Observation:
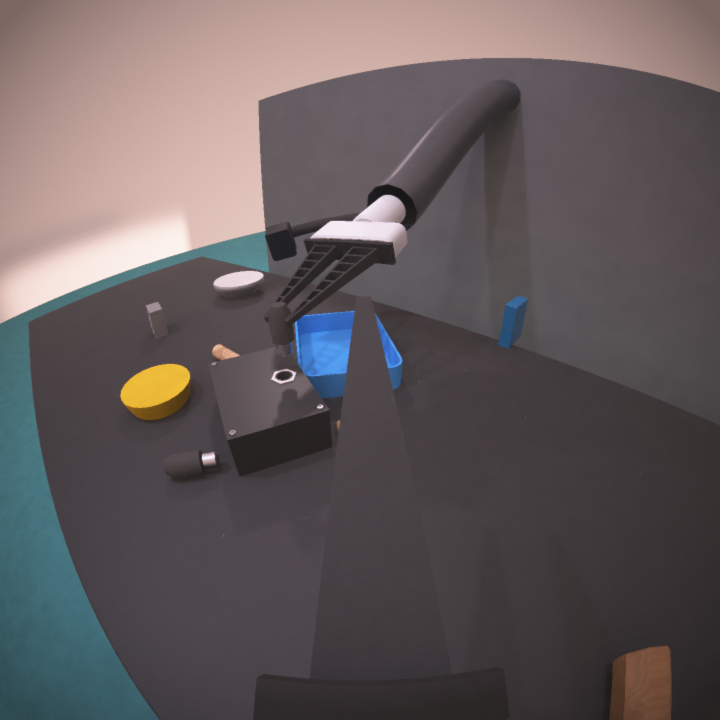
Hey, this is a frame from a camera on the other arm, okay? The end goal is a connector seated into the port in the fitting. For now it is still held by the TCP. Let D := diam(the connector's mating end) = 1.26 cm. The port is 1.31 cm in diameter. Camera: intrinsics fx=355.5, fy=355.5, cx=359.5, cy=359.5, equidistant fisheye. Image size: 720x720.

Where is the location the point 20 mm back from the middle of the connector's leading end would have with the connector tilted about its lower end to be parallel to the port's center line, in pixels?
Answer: (282, 333)
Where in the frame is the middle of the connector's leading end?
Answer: (285, 354)
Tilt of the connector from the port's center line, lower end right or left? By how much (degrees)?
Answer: 2 deg right
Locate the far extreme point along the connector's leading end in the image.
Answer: (285, 352)
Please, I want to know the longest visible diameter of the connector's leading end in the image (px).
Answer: 10
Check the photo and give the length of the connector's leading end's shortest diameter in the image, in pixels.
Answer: 5
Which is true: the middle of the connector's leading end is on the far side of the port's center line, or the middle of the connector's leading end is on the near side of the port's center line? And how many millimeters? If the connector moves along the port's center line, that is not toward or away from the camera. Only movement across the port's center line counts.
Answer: 4 mm to the far side
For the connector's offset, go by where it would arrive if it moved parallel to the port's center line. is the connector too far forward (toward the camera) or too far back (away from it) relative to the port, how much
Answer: too far back, 4 mm
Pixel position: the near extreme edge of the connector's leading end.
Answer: (285, 356)
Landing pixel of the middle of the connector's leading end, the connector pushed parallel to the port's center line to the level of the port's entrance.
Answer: (287, 372)
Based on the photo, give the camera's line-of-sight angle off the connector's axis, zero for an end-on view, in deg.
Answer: 63
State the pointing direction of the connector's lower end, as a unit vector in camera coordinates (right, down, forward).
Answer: [0.05, 0.87, 0.49]
